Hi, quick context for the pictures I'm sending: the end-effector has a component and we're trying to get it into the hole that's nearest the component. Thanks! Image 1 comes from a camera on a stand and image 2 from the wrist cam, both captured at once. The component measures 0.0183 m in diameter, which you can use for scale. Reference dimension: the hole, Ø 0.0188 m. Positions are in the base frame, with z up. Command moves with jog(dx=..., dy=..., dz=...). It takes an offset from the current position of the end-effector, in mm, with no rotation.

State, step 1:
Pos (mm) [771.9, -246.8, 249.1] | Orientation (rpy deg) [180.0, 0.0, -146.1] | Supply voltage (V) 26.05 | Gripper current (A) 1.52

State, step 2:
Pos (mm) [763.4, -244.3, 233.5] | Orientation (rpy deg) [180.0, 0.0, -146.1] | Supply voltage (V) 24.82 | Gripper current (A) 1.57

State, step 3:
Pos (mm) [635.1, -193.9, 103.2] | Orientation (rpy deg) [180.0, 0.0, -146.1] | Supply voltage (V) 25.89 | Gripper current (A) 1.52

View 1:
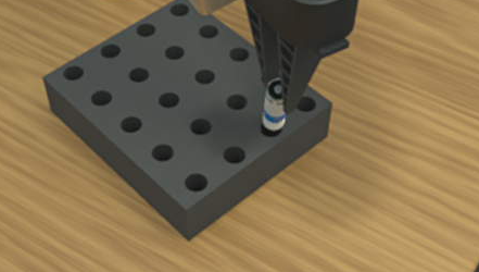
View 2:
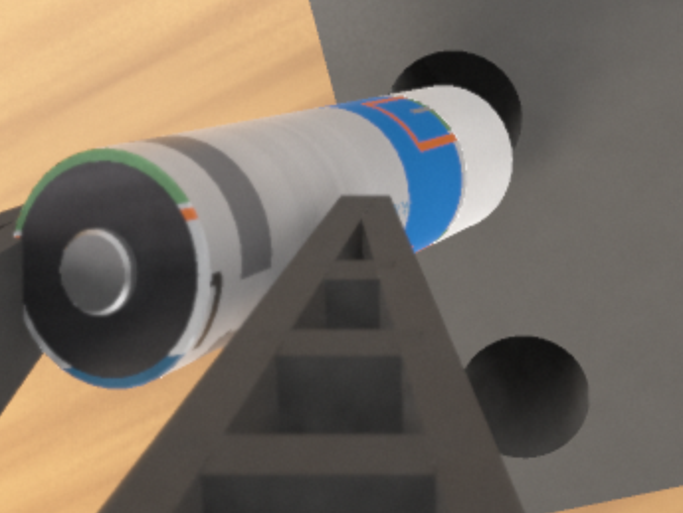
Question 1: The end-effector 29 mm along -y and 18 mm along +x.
jog(dx=18.0, dy=-29.0, dz=0.0)

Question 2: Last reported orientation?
[180.0, 0.0, -146.1]
